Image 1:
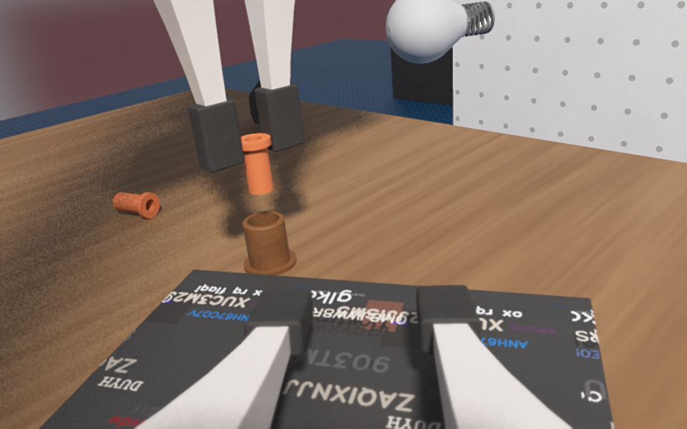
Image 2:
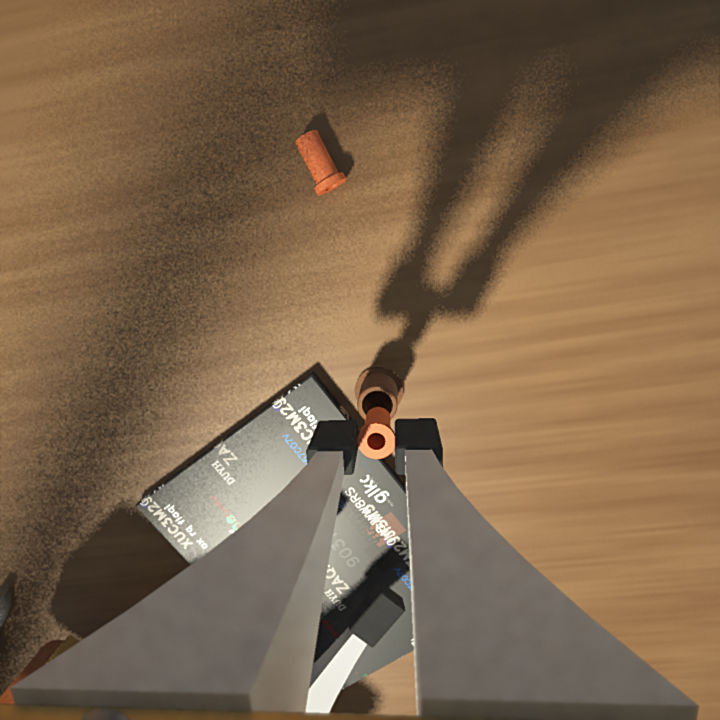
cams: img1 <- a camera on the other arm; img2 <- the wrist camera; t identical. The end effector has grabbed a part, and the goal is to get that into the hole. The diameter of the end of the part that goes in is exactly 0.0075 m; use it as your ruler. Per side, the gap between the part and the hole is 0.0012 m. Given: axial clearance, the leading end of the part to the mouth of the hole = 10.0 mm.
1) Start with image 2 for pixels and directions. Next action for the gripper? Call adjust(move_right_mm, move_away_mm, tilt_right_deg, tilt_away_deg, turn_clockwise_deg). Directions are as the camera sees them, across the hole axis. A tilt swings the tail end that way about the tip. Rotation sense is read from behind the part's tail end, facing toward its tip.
adjust(-0.7, -0.6, 0, 0, 0)
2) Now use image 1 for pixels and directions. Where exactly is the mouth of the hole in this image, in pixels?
[263, 219]
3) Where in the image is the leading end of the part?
[261, 189]
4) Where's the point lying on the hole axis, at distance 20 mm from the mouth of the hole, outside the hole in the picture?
[253, 159]
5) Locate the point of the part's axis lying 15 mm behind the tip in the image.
[253, 142]
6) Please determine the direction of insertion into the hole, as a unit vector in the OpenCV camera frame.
[0.09, 0.90, 0.42]
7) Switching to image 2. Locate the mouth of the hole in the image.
[377, 405]
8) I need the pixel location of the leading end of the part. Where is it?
[378, 418]
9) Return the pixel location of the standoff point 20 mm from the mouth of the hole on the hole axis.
[374, 429]
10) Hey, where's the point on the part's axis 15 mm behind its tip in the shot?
[376, 439]
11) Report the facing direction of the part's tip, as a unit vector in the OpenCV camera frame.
[0.07, -0.25, 0.97]
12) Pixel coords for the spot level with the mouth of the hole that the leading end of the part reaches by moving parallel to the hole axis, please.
[379, 407]
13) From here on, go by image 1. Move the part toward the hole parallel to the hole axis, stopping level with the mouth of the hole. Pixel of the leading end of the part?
[266, 219]
